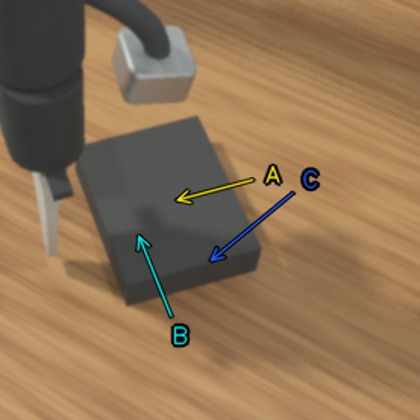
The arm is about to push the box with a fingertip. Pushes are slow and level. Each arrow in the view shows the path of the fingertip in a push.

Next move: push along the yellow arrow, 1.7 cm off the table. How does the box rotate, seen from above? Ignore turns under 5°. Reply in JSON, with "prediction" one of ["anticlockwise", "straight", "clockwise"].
{"prediction": "straight"}
